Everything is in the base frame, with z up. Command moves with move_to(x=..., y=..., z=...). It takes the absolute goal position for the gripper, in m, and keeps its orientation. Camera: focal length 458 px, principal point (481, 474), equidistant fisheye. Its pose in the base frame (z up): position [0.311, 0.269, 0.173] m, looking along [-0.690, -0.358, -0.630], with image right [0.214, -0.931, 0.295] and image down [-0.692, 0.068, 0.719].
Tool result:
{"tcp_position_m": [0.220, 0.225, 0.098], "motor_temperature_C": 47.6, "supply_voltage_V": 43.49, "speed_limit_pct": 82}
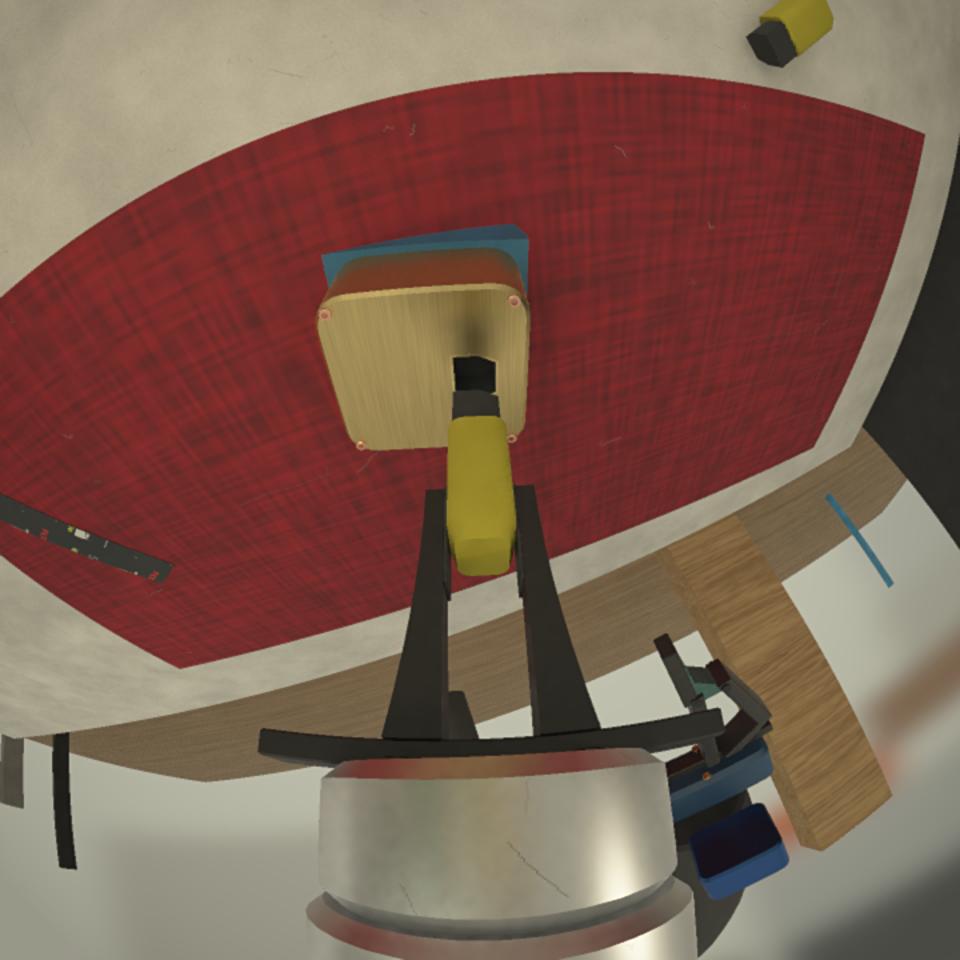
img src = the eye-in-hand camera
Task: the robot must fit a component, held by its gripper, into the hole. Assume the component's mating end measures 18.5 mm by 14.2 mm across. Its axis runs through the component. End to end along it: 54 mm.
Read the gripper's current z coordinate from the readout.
0.098

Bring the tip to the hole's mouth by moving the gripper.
move_to(x=0.221, y=0.220, z=0.080)
